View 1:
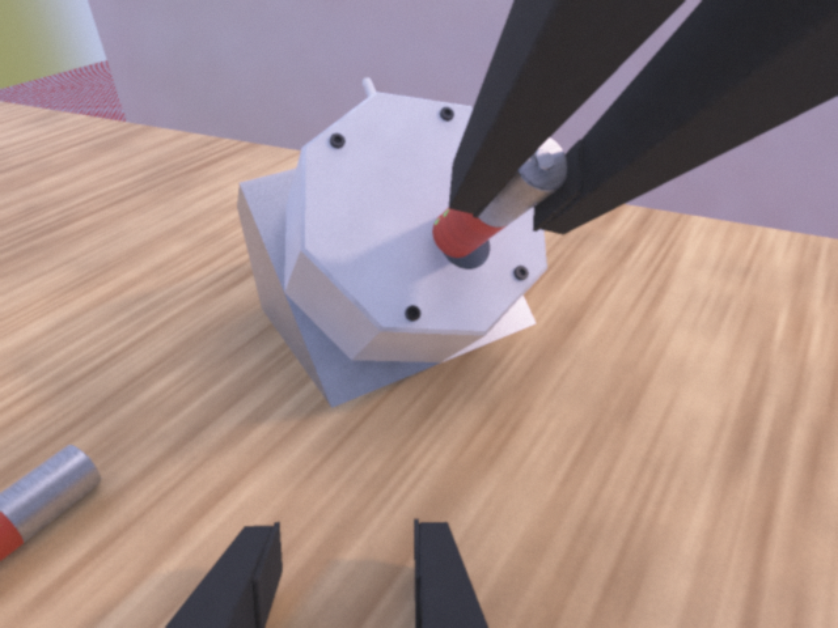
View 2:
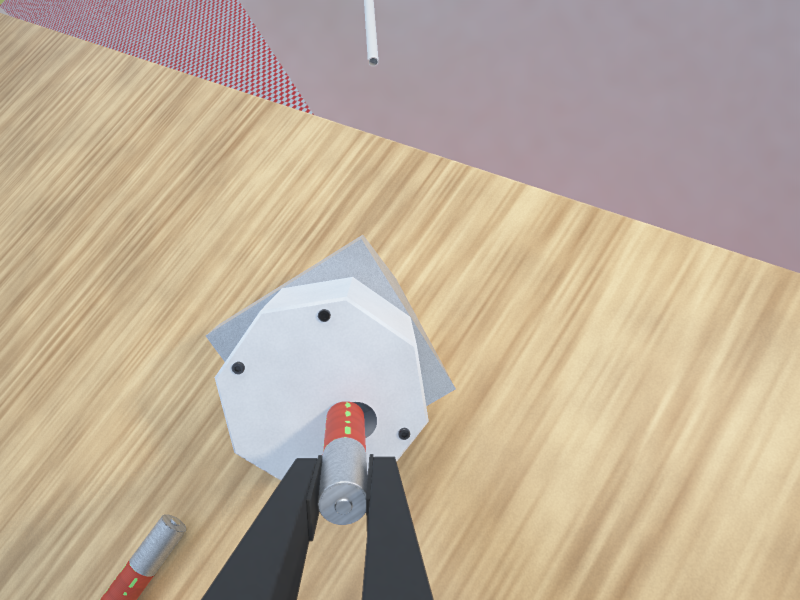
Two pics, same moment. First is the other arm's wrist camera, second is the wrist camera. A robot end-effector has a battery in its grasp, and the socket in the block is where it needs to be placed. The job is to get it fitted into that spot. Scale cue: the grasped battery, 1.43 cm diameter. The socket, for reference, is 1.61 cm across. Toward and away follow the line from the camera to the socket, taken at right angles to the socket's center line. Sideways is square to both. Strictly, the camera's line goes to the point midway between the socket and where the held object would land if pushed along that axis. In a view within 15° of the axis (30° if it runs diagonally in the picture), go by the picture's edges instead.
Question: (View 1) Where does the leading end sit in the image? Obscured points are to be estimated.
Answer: (454,235)
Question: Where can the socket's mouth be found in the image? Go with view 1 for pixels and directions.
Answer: (465,244)
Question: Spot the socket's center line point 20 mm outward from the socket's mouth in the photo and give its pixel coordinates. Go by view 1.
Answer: (492,217)
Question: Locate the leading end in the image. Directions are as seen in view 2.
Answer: (345,417)
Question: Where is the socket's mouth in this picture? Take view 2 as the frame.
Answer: (356,421)
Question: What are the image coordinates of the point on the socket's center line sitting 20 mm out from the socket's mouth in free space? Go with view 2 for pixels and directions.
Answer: (353,448)
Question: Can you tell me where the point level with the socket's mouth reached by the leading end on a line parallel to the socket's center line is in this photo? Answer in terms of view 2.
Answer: (345,417)
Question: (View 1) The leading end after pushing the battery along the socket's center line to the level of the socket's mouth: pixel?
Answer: (453,235)
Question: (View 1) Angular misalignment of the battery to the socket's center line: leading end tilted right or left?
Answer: Left
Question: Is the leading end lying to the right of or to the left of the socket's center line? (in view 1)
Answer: Left
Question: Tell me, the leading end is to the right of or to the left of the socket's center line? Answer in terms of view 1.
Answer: Left
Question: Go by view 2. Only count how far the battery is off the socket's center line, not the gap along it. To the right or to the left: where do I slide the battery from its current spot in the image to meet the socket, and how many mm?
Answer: To the right, 4.2 mm
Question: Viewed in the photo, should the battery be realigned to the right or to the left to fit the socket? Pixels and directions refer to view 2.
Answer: Right
